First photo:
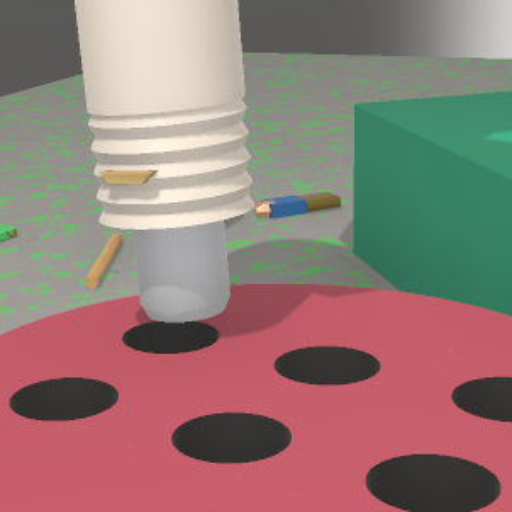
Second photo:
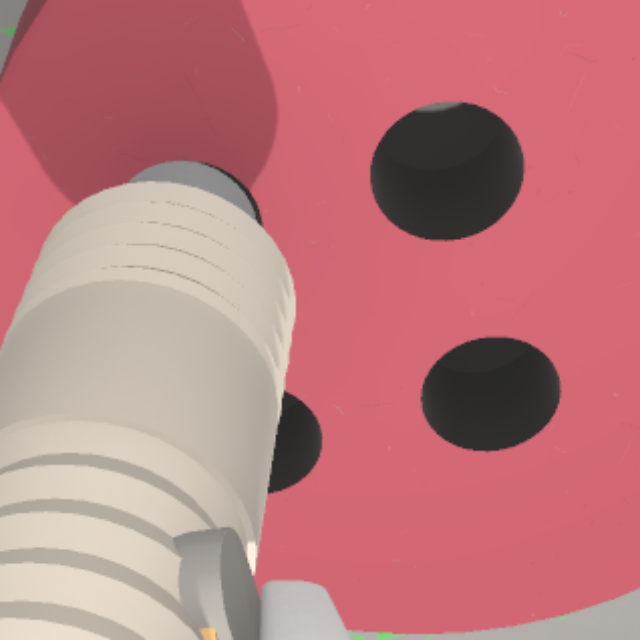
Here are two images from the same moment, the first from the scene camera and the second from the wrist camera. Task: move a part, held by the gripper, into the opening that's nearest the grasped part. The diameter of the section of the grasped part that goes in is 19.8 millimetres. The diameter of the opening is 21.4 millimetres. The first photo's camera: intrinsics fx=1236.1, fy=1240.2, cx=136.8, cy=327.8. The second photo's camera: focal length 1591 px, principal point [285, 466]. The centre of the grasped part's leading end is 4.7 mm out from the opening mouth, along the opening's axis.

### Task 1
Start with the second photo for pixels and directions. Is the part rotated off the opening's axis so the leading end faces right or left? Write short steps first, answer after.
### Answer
Leading end at [188, 216]
50 mm back along its center line: [129, 428]
If it were straight, that would be at [166, 430]
The difference has a component of 37.6 px left
At about 8.87 px/mm, that's 37.6 / 8.87 = 4.2 mm
Its back end leans asin(4.2 / 50) = 5° that way, so its leading end points right
Answer: right
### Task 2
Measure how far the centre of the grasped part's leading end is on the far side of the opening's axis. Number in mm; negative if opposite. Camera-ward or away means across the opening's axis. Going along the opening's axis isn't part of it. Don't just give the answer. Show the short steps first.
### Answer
The second photo: leading end at [188, 216], opening at [187, 228]
The first photo: leading end at [186, 311], opening at [171, 336]
Let g be the gap along the axis, d the offset away from the second photo's camera, and s the offset to the right in the second photo
s ≈ -0.1 mm
In the second photo it looks -1.6 mm out along the axis: 0.49 g + 0.87 d = -1.6
In the first photo it looks 5.3 mm out along the axis: 0.94 g - 0.2 d - 0.28 s = 5.3
Solving: g = 4.7 mm, d = -4.5 mm
Answer: -4.5
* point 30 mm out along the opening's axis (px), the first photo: [165, 201]
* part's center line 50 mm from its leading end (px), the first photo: [163, 79]
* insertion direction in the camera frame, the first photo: [0.05, 0.94, 0.34]
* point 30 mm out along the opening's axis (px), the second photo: [176, 344]
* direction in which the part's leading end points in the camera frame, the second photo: [0.09, -0.60, 0.79]
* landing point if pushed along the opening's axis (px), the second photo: [189, 200]
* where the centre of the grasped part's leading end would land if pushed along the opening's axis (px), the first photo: [187, 331]
